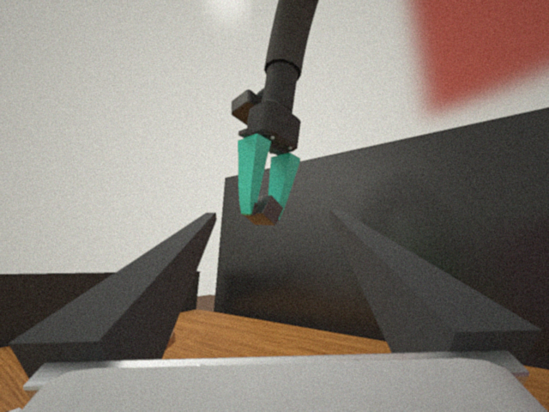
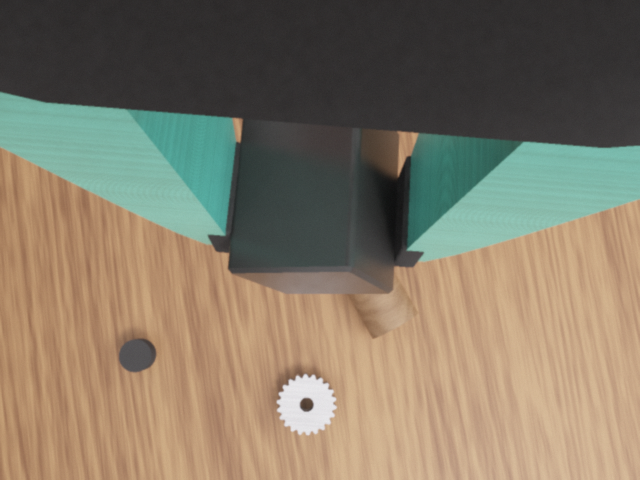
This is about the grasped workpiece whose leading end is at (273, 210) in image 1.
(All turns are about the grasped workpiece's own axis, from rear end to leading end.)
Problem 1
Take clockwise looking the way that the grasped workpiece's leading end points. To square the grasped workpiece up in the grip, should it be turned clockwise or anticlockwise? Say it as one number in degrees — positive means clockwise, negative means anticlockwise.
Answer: +25
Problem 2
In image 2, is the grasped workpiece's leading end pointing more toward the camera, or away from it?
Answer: Away
